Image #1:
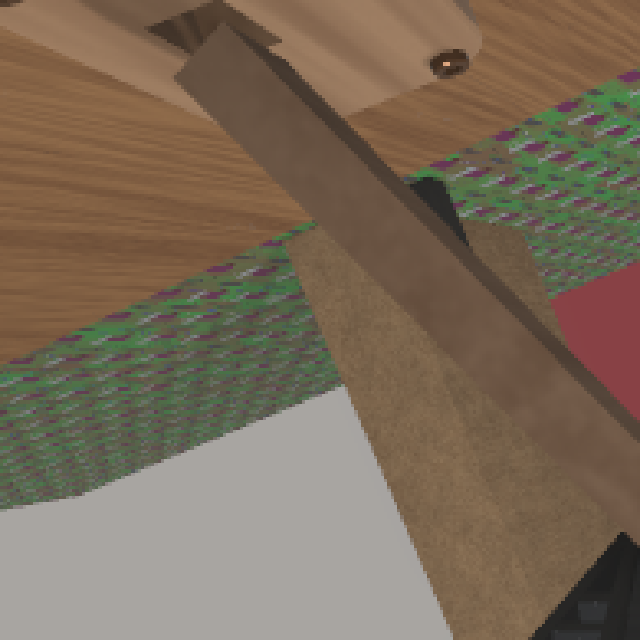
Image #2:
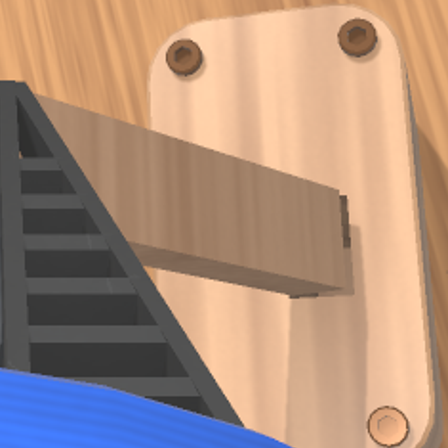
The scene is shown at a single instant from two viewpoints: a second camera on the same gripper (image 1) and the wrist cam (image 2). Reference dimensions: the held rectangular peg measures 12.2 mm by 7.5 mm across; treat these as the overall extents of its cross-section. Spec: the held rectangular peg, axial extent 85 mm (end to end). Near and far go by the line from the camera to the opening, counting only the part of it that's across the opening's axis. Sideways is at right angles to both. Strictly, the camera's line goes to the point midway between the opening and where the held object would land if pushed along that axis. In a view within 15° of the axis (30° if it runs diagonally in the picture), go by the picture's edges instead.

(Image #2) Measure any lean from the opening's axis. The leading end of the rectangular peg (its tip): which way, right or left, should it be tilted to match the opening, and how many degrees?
Left, 24°
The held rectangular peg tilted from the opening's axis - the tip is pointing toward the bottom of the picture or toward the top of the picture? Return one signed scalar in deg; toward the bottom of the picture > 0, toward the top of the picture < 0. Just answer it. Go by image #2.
0
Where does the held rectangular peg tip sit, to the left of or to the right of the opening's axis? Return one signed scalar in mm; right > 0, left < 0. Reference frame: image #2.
0.0
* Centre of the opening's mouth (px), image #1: (217, 35)
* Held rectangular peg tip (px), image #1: (231, 68)
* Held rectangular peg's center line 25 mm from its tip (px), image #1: (413, 253)
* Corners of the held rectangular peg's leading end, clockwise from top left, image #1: (223, 20), (284, 59), (238, 111), (172, 78)
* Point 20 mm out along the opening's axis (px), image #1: (300, 229)
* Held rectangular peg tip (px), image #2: (315, 243)
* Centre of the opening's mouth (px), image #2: (318, 246)
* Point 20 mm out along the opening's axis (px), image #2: (298, 215)
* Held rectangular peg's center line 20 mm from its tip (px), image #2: (223, 219)
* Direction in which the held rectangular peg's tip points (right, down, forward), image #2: [0.69, 0.18, 0.70]
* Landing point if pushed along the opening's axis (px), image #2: (318, 247)
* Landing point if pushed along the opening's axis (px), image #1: (216, 34)
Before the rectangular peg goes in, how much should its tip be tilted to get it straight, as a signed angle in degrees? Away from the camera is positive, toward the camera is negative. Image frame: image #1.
-9°
